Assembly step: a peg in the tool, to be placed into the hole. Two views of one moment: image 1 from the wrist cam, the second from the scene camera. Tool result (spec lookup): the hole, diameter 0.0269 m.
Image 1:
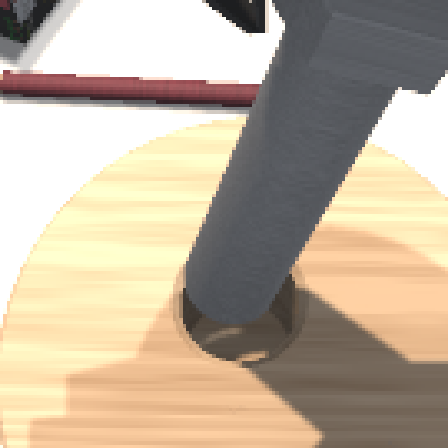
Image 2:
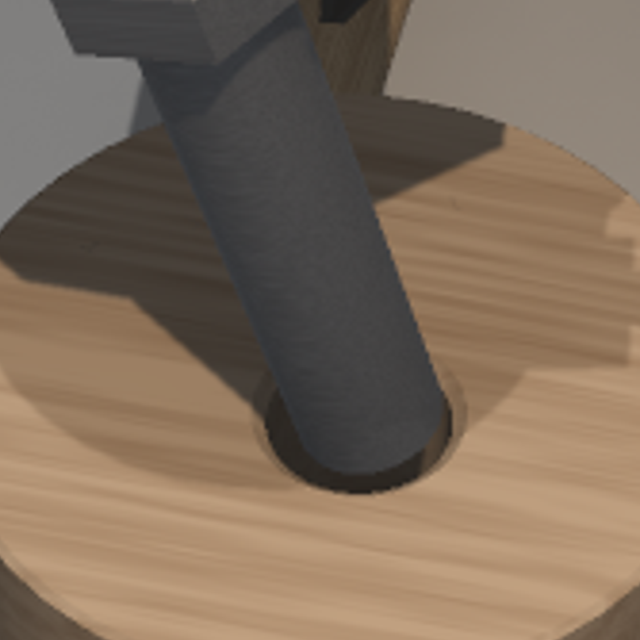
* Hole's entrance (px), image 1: (239,298)
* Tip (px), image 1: (230,279)
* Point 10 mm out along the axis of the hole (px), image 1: (240,280)
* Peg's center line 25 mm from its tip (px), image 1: (259,221)
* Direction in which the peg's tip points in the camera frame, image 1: [-0.29, 0.65, 0.70]
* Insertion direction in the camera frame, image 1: [-0.06, 0.61, 0.79]
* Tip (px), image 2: (370,413)
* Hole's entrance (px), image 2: (359,411)
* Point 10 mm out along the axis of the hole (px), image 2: (359,366)
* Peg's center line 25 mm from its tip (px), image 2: (326,303)
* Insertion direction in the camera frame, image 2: [-0.08, 0.66, 0.75]
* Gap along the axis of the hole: 3.7 mm
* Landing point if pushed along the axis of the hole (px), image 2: (370,430)
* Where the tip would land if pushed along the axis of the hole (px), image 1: (230,285)
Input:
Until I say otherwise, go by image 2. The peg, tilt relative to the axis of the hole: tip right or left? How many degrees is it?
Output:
14 degrees right
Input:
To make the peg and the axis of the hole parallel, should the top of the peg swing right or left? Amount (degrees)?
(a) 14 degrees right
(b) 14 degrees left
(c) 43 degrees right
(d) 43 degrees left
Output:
a
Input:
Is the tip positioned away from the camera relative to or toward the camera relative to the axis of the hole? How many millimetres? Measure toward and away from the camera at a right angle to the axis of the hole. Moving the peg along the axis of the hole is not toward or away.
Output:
3.4 mm toward
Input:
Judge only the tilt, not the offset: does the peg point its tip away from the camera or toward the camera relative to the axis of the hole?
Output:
Away
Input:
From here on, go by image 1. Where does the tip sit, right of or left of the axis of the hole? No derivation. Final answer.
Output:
Left
